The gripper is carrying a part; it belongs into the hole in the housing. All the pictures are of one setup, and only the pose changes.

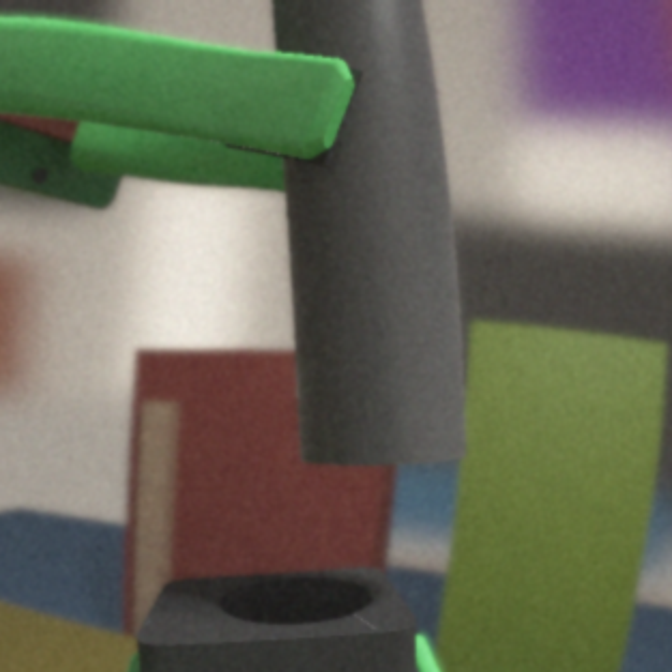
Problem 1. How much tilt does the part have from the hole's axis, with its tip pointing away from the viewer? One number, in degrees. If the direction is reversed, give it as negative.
0
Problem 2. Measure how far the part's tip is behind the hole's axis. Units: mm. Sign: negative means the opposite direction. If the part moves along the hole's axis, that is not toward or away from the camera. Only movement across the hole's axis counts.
-4.1
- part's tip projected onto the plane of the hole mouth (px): (386, 602)

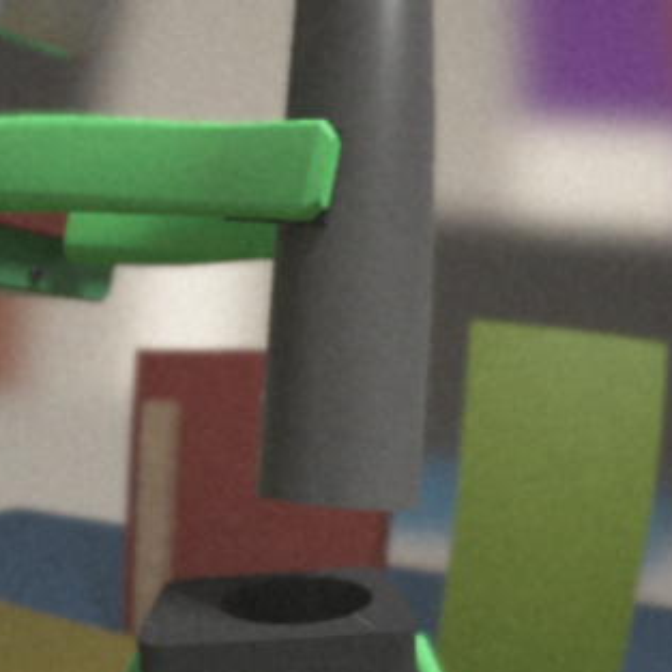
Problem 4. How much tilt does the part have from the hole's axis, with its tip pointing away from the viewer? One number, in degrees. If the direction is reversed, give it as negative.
-4
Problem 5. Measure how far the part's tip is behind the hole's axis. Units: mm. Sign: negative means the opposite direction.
-2.8
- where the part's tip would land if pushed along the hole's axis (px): (339, 601)

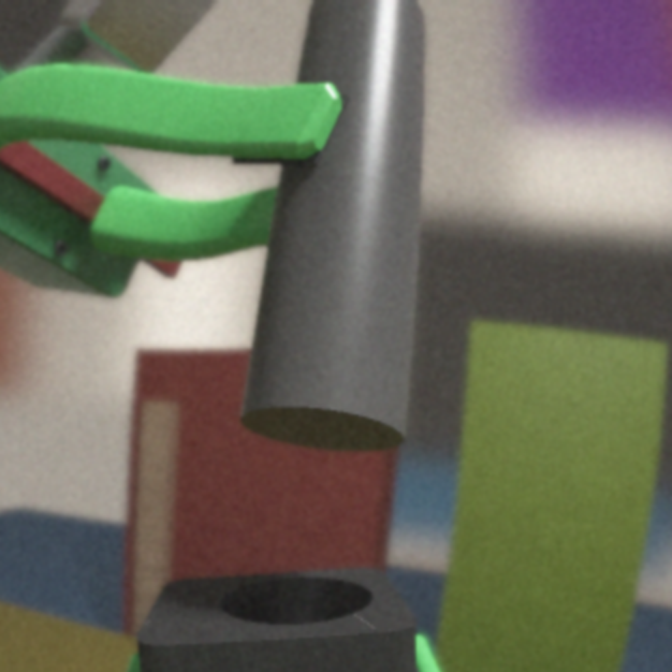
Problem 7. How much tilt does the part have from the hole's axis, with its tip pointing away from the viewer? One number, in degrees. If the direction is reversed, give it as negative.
-17
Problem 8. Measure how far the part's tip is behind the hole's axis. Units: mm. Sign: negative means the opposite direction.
-3.6
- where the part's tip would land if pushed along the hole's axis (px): (329, 603)

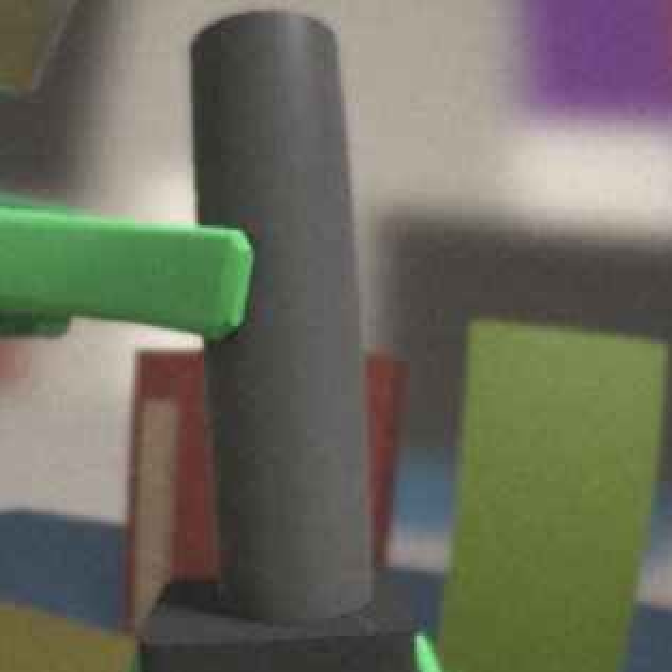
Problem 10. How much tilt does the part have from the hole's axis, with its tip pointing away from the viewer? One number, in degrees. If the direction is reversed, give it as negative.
0
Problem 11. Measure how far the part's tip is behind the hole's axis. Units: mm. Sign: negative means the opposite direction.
0.0
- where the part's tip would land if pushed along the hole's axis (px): (296, 598)

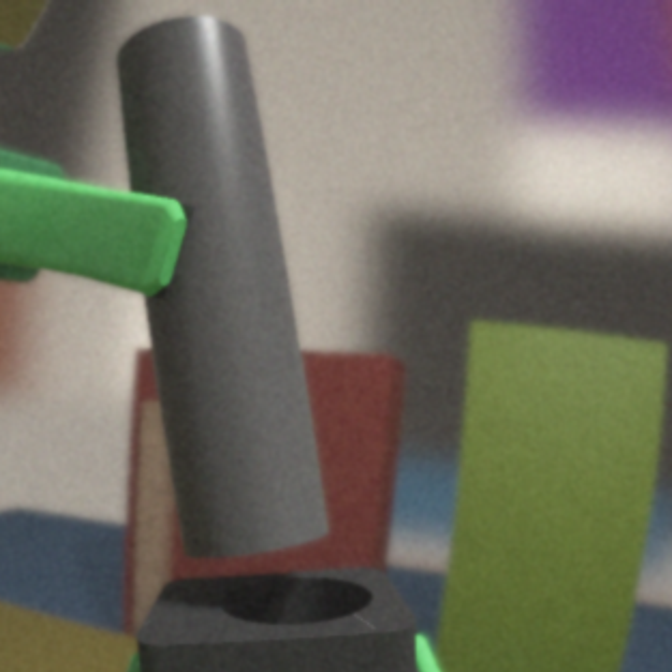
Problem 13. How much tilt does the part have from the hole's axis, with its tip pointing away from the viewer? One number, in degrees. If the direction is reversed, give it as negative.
-4
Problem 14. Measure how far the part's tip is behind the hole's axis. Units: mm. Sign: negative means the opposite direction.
6.6
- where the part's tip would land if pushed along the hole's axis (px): (259, 589)

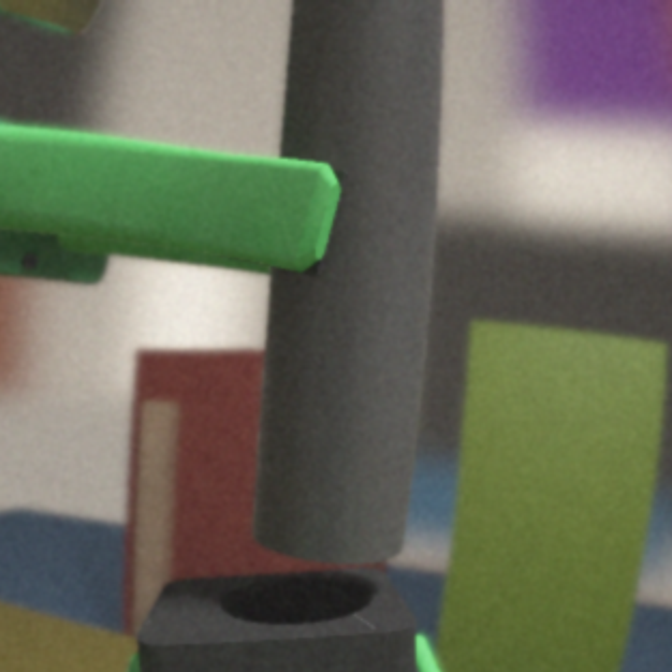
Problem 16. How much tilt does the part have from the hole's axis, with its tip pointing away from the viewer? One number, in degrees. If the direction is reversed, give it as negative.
5
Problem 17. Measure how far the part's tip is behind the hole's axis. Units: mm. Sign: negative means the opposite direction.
2.3
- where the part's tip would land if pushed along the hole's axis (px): (329, 592)
